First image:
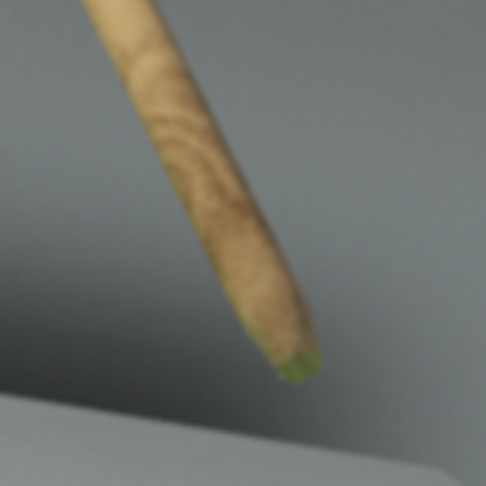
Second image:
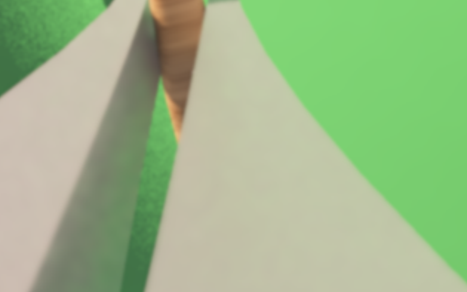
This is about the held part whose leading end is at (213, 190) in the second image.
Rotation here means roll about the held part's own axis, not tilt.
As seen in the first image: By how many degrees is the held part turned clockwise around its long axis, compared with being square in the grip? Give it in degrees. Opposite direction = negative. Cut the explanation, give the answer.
+15
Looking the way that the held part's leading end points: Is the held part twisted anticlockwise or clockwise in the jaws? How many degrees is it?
15° anticlockwise
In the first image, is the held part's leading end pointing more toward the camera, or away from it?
Toward
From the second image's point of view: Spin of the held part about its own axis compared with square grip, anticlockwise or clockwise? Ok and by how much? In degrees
15° anticlockwise
